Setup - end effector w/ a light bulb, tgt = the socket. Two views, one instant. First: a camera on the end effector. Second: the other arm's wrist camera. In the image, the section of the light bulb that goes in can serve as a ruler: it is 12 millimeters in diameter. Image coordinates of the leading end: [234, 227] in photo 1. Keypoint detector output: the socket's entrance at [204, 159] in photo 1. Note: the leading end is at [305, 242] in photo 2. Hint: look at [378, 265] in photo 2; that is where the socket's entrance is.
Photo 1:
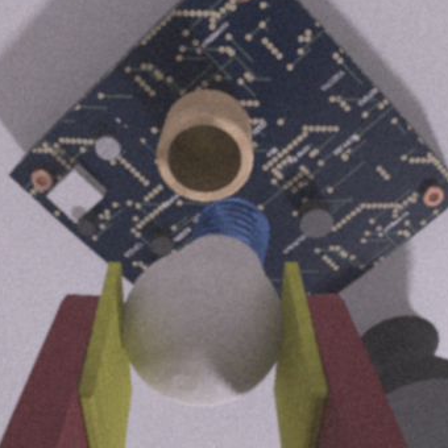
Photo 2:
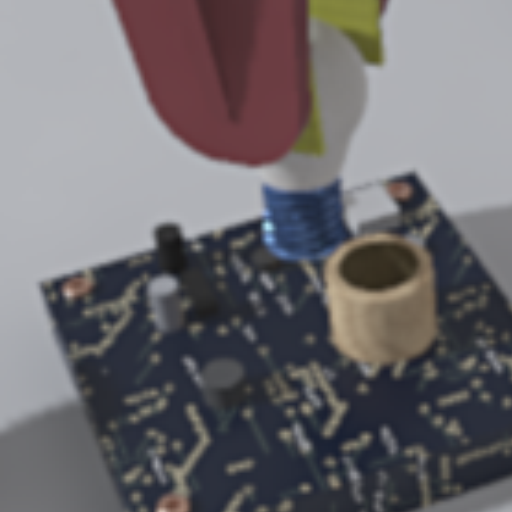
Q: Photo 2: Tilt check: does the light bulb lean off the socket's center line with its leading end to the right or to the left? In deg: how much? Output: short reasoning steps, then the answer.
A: Leading end at [305, 242]
10 mm back along its center line: [301, 183]
If it were straight, that would be at [298, 188]
The difference has a component of 3.9 px to the right
At about 6.86 px/mm, that's 3.9 / 6.86 = 0.6 mm
Its rear end leans asin(0.6 / 10) = 3° that way, so its leading end points to the left
=> Left, 3°
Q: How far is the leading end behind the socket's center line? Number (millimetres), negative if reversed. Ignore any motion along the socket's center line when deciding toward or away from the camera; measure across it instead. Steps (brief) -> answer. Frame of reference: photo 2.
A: Photo 2: leading end at [305, 242], socket at [378, 265]
Photo 1: leading end at [234, 227], socket at [204, 159]
Let g be the gap along the axis, d the offset away from photo 2's camera, and s the offset to the right in photo 2
s ≈ -10.5 mm
In photo 2 it looks 4.7 mm out along the axis: 0.78 g + 0.63 d + 0.02 s = 4.7
In photo 1 it looks 6.1 mm across the axis (right is positive): -0.83 d - 0.55 s = 6.1
Solving: g = 6.6 mm, d = -0.4 mm
=> -0.4
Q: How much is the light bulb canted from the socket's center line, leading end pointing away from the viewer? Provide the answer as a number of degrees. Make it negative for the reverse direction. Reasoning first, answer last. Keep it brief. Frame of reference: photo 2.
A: If it were straight, the light bulb would be seen about 52° from end-on
It's seen about 60° from end-on
Its rear end leans 60 - 52 = 8° away from the viewer, so its leading end points toward the viewer
=> -8
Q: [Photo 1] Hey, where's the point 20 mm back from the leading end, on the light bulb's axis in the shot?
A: [210, 302]
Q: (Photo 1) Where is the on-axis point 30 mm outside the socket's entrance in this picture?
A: [192, 260]
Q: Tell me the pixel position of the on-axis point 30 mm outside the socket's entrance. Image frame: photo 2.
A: [361, 102]
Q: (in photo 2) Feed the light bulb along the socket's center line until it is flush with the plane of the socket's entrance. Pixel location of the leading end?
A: [309, 275]
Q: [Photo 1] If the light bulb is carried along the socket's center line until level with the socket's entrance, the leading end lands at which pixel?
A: [234, 207]
